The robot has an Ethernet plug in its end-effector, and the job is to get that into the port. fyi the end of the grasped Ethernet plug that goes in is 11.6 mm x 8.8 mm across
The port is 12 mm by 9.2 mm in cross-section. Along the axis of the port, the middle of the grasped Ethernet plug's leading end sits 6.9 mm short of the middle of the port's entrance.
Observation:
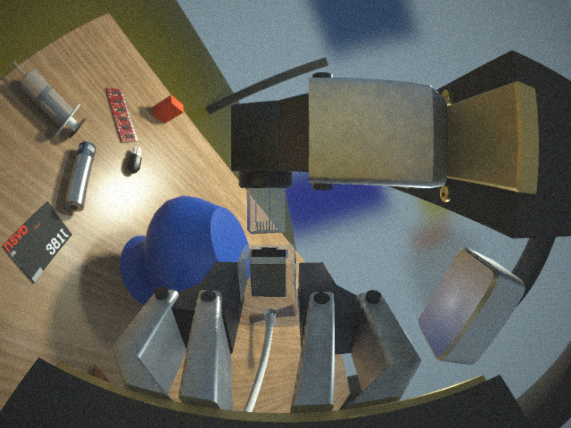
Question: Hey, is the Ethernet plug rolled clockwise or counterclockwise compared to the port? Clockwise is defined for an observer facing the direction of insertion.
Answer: counterclockwise
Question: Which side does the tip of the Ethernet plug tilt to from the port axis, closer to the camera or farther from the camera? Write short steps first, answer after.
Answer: If it were straight, the Ethernet plug would be seen about 74° from end-on
It's seen about 81° from end-on
Its back end leans 81 - 74 = 7° farther from the camera, so its tip points closer to the camera
Answer: closer
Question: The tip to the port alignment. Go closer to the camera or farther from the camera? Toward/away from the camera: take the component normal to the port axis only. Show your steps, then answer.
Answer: Tip at (265, 231), port at (268, 253)
Gap along the axis ≈ 6.9 mm
Pushed straight in, it lands at (266, 251)
Its miss has a component of 2.4 px farther from the camera
Scale that way ≈ 1.04 px/mm
Offset = 2.4 / 1.04 = 2.3 mm
Answer: closer
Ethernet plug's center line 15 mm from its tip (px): (265, 187)
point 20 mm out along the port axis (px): (267, 194)
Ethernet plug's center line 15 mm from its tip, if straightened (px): (265, 187)
